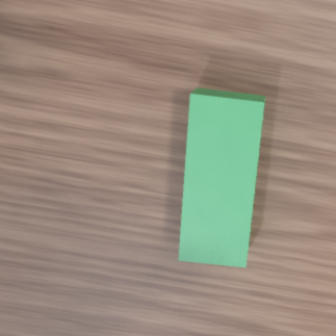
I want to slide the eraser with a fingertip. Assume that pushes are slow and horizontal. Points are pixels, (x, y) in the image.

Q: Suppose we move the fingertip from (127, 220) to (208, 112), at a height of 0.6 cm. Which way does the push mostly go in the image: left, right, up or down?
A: up

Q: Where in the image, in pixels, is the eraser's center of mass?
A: (221, 178)

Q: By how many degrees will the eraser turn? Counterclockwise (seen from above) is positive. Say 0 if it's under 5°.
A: -17
